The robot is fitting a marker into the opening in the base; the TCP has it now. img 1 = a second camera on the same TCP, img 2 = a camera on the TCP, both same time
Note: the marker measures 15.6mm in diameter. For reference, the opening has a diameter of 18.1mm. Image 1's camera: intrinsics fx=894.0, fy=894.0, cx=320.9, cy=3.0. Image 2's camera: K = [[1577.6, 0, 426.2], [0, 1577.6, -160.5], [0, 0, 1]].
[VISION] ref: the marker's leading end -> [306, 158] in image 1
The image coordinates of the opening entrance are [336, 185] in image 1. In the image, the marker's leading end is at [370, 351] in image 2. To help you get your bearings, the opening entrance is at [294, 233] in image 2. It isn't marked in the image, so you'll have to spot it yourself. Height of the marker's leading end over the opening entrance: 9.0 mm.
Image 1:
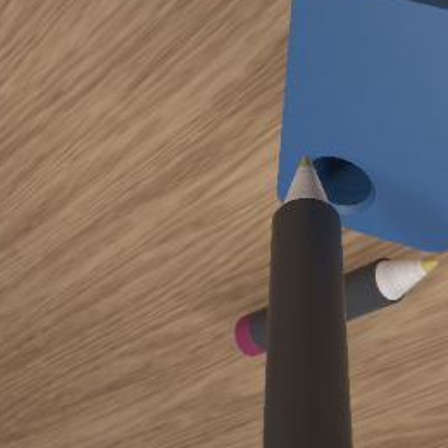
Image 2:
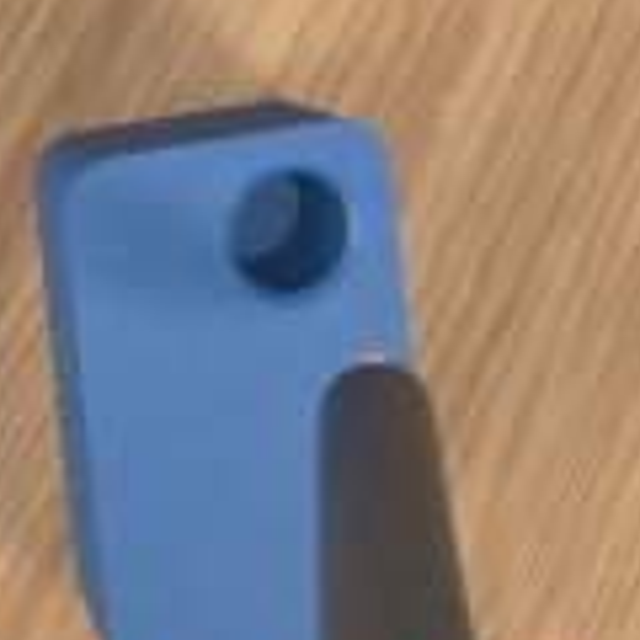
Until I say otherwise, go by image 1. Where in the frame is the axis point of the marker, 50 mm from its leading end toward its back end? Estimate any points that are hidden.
[306, 323]

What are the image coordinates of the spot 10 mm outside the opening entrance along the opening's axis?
[325, 214]

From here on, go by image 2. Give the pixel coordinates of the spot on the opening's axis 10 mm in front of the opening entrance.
[313, 244]

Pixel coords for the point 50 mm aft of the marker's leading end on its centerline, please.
[385, 523]

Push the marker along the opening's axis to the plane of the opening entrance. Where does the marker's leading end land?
[351, 338]

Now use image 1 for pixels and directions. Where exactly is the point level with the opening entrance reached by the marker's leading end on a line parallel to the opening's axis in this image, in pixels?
[316, 133]

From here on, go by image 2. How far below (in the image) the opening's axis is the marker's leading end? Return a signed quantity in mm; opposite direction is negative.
16.2

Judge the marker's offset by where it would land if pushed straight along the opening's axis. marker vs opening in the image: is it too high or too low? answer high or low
low

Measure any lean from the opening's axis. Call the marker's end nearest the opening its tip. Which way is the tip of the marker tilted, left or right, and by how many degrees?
Right, 16 degrees

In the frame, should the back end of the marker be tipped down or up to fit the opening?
up

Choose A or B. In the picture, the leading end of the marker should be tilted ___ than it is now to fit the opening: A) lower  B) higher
A

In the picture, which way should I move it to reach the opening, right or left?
left
